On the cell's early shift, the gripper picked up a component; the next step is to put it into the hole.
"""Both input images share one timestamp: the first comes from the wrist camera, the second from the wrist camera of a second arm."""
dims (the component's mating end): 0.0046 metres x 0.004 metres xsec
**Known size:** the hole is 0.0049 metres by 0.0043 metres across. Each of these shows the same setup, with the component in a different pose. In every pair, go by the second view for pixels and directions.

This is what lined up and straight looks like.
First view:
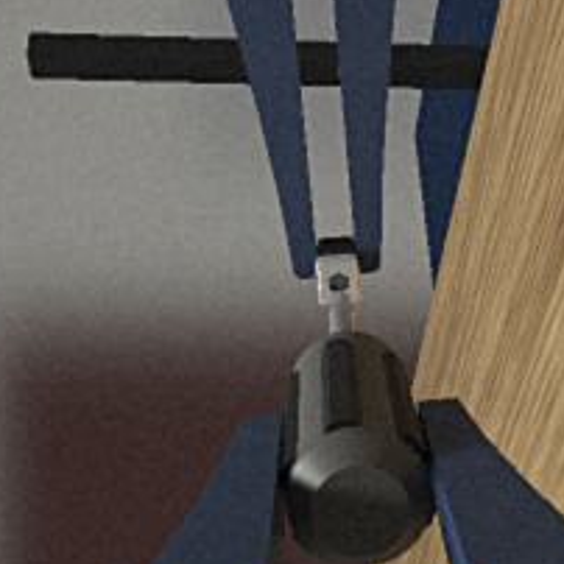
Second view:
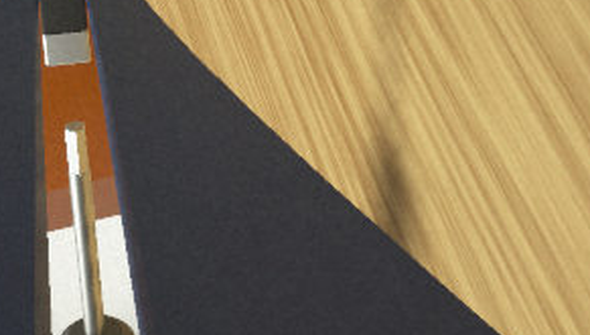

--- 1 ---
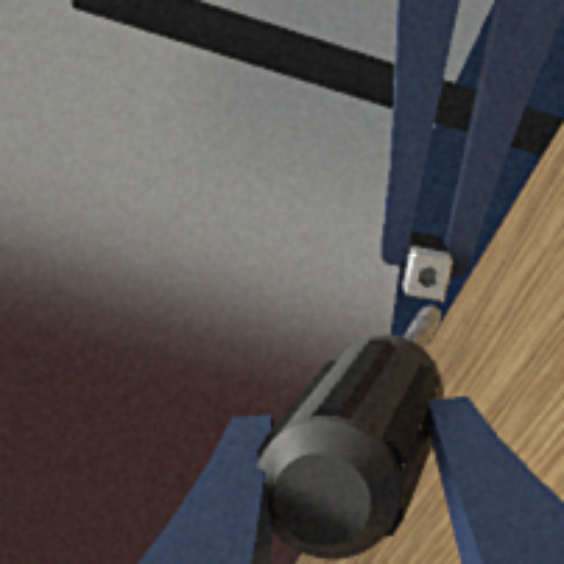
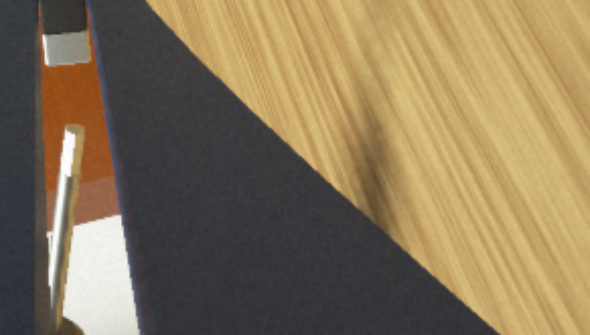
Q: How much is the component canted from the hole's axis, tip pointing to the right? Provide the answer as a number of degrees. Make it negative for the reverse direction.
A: 11

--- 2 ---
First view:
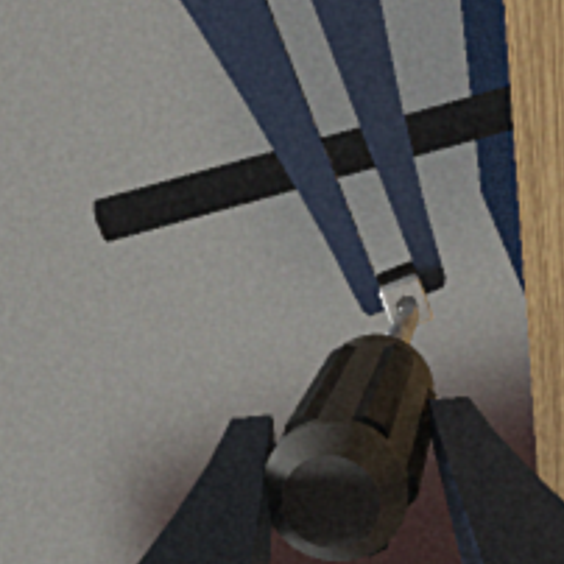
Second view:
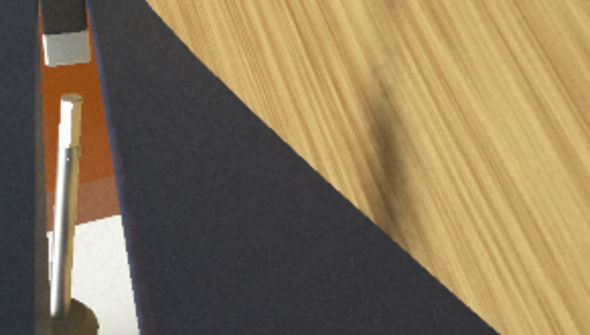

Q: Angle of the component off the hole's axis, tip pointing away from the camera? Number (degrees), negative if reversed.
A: 1

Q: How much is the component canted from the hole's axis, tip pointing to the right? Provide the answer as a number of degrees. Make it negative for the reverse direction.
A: 8

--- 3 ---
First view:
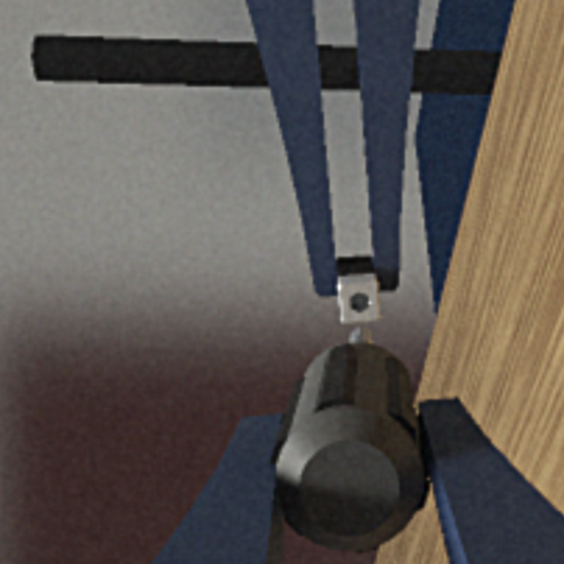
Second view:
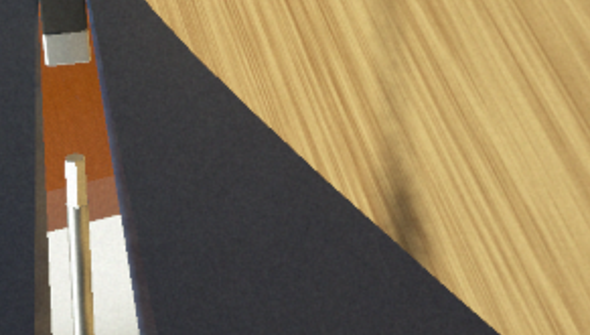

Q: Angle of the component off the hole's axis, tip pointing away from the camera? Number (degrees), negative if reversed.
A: 6

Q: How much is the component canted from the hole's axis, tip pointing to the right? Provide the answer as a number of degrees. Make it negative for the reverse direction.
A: 3

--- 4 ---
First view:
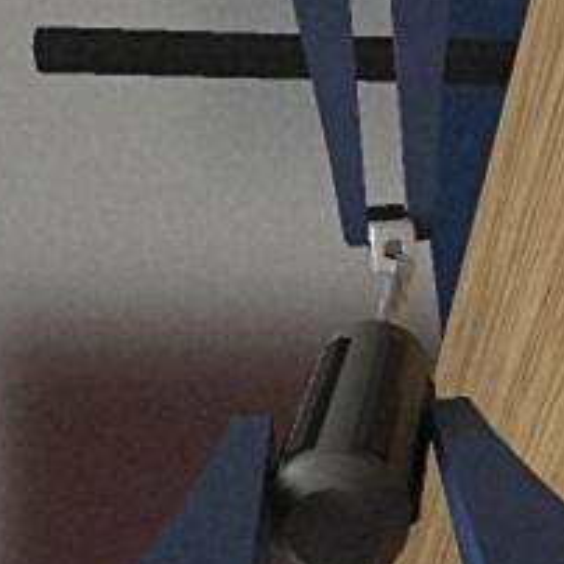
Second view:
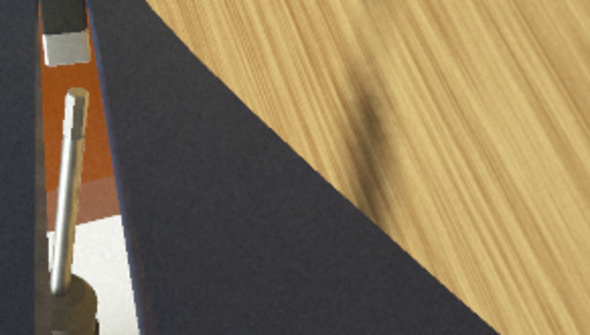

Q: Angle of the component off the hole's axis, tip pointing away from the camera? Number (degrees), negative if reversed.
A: -5

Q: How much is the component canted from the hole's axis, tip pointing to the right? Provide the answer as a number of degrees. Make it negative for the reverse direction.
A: 9
